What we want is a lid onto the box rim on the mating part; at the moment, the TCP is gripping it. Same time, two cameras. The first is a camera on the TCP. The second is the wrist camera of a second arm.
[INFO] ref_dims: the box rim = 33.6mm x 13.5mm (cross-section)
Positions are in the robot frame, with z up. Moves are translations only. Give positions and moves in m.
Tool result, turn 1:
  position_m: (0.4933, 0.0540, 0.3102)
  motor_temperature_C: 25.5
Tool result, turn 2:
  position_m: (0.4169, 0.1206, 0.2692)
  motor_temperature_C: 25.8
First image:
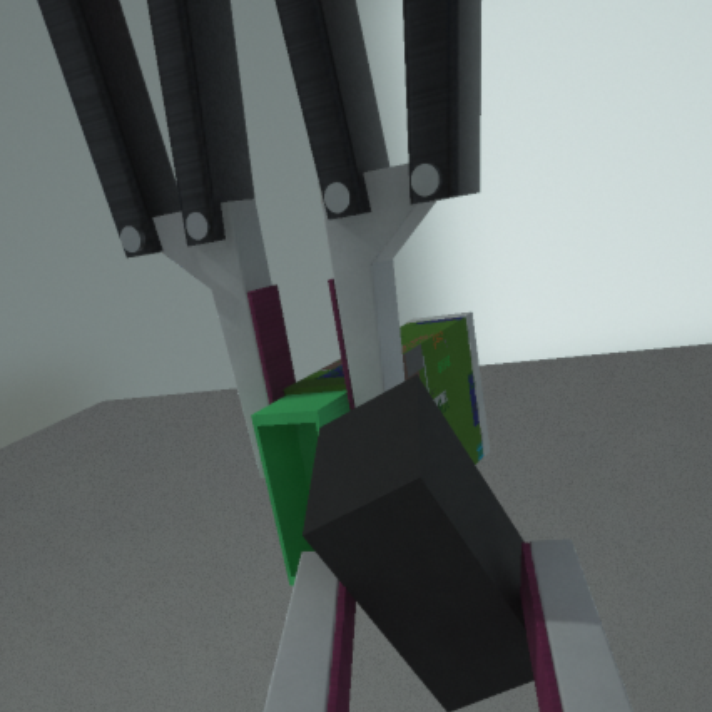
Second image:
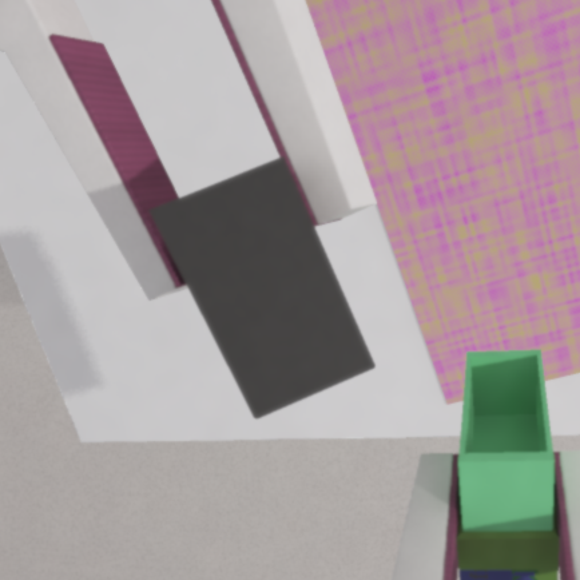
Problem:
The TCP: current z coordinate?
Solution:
0.2692

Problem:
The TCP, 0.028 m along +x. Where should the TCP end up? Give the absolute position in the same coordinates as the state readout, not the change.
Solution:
(0.4449, 0.1206, 0.2692)

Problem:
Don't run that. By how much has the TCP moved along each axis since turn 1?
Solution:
(-0.0764, 0.0666, -0.0410)
